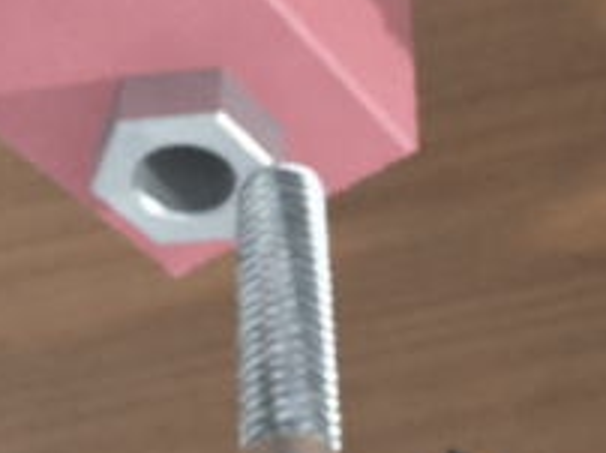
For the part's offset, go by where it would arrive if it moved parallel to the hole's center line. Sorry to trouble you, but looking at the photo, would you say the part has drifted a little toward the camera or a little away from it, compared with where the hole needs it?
toward

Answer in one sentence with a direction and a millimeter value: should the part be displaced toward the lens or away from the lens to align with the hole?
It should be displaced 8.3 mm away from the lens.

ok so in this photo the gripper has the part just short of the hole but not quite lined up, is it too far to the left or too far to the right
too far to the right

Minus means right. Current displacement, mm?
-10.6 mm

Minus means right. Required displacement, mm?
10.6 mm

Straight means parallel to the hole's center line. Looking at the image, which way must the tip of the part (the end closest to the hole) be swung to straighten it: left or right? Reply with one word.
right

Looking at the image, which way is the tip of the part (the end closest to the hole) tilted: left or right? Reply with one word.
left

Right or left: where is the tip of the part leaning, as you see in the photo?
left

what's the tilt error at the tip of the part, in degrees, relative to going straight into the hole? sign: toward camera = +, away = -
+3°
